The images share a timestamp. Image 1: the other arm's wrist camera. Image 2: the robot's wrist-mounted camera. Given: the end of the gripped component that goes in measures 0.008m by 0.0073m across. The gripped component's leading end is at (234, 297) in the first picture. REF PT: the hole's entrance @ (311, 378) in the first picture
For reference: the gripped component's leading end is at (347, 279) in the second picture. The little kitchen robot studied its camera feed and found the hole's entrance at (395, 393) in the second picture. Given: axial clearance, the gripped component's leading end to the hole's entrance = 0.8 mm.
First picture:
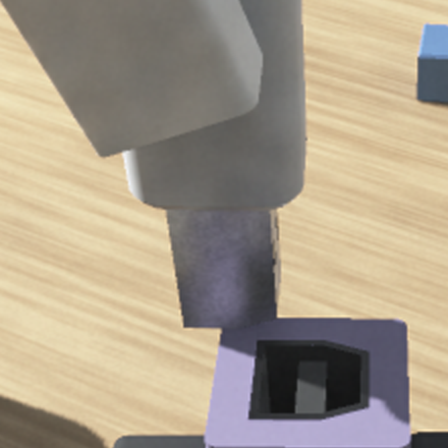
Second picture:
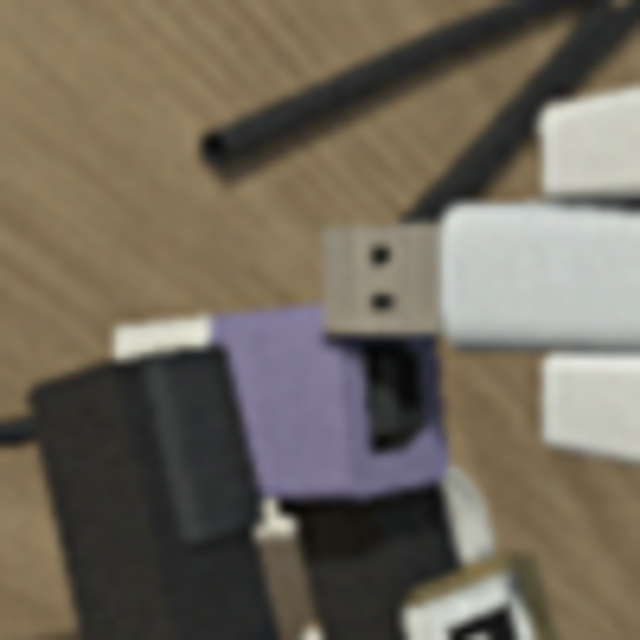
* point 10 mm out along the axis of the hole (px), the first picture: (306, 264)
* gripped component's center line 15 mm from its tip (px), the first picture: (216, 130)
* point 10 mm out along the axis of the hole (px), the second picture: (500, 384)
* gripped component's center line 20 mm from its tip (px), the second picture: (572, 277)
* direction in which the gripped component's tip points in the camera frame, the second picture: [-0.88, 0.01, 0.48]
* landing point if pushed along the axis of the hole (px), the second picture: (339, 280)
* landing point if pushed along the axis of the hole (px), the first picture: (235, 305)

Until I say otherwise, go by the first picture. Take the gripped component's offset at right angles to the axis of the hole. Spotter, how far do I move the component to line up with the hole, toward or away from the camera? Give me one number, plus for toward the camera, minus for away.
+10.1 mm

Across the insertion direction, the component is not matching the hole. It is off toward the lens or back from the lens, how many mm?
Back from the lens, 10.1 mm.

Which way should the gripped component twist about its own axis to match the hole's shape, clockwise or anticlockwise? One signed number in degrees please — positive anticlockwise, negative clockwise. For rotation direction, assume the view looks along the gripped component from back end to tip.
0

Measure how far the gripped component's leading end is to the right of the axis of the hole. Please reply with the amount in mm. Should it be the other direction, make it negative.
-5.5

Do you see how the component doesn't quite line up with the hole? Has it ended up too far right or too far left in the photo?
It's ended up too far left.

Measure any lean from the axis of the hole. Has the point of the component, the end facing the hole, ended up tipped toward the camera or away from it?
Away from it

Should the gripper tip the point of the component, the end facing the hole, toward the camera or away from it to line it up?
Toward the camera

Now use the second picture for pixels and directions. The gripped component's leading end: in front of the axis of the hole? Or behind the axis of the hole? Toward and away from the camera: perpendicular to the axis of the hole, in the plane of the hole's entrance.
in front

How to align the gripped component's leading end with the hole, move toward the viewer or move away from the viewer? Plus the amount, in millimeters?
away, 6.3 mm

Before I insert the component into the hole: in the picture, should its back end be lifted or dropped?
Lifted

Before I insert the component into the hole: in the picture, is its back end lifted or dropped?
Dropped
